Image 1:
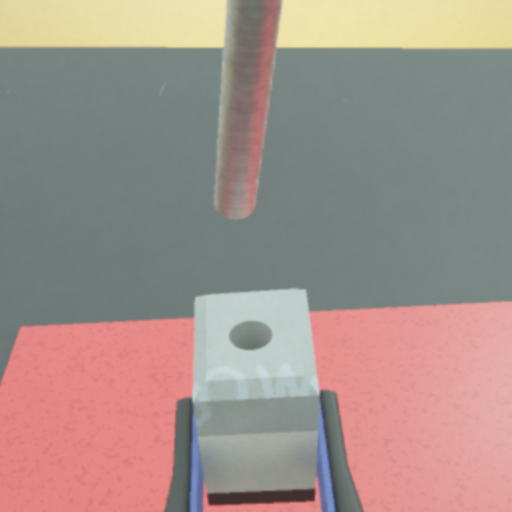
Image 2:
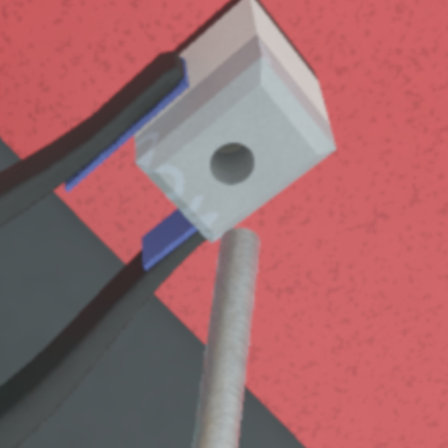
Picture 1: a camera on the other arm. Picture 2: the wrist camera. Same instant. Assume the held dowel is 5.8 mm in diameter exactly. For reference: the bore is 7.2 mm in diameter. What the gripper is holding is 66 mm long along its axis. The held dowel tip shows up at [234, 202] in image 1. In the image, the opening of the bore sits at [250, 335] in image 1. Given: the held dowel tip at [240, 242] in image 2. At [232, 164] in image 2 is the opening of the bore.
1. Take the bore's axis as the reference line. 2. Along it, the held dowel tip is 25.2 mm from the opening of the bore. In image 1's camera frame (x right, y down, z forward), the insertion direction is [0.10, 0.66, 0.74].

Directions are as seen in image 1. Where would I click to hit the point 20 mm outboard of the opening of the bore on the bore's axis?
[245, 234]
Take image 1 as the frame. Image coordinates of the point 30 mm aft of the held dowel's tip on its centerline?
[253, 8]
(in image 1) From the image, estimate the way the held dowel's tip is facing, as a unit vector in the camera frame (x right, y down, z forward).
[-0.01, 0.42, 0.91]
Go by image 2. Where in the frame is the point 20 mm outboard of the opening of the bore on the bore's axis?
[241, 229]
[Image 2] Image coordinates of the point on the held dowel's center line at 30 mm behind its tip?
[219, 414]
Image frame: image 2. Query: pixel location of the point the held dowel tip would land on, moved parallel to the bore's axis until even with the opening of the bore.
[229, 157]
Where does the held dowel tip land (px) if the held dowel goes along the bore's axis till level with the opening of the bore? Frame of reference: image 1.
[243, 334]
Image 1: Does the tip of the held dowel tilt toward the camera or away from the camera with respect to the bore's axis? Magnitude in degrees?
away, 16.8°
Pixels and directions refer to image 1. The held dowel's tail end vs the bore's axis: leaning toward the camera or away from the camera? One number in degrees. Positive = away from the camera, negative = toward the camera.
-16.8
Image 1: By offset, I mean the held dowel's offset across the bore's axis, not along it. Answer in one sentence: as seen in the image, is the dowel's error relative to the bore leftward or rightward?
Its error is leftward.
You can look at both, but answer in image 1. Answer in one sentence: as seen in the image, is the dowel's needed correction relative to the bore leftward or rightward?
Its needed correction is rightward.
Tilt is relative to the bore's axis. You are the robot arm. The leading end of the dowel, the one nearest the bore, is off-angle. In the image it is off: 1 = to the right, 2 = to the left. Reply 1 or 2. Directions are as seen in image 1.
2
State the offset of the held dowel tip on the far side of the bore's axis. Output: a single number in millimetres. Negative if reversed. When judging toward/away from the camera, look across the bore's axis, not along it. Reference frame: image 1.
0.3
